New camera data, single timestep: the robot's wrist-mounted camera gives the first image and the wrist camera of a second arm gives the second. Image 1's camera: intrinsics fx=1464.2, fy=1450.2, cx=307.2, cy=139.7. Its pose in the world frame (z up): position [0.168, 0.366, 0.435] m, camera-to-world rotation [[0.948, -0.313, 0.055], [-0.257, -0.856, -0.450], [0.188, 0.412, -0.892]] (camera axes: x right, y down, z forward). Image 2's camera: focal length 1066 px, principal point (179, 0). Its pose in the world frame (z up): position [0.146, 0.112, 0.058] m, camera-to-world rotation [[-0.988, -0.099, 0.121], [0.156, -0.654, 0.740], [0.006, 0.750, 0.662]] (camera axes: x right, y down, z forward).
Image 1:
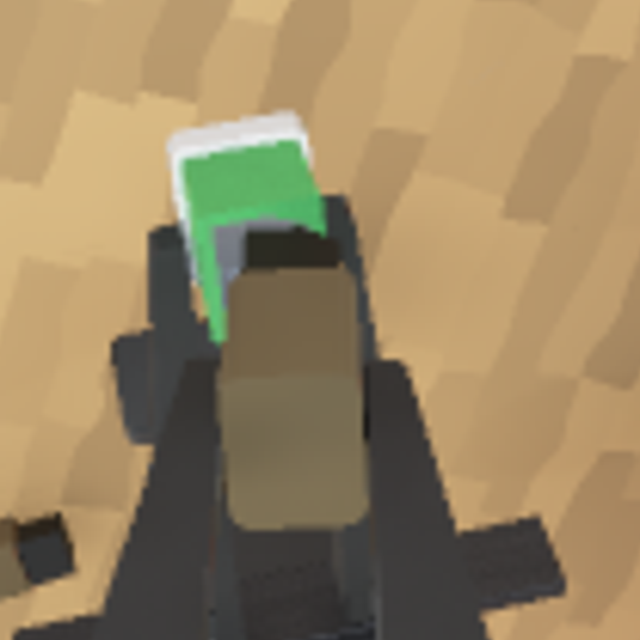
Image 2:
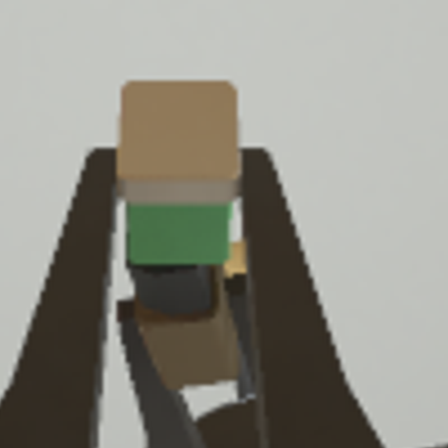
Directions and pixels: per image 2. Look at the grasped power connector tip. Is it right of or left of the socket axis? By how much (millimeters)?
Left, 4.0 mm

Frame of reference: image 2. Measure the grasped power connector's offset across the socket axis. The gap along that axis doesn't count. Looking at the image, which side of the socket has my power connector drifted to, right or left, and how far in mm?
Left, 4.0 mm

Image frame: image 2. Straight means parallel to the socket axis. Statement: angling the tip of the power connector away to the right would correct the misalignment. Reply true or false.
true

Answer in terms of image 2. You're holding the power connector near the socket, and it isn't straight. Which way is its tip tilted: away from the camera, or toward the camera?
toward

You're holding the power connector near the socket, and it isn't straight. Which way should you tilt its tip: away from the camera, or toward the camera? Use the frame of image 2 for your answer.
away

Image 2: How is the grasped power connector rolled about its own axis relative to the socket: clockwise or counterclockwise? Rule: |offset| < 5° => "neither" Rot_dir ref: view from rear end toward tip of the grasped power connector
neither
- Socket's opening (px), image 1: (266, 271)
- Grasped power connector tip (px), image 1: (297, 284)
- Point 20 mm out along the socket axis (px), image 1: (291, 351)
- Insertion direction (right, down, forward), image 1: [-0.20, -0.52, 0.83]
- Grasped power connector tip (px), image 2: (159, 230)
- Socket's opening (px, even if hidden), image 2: (179, 214)
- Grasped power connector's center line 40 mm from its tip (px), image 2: (195, 328)
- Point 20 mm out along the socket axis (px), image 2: (179, 280)
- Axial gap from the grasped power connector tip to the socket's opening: 4.7 mm
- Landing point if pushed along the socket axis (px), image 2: (159, 214)
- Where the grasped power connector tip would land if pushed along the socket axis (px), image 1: (291, 266)
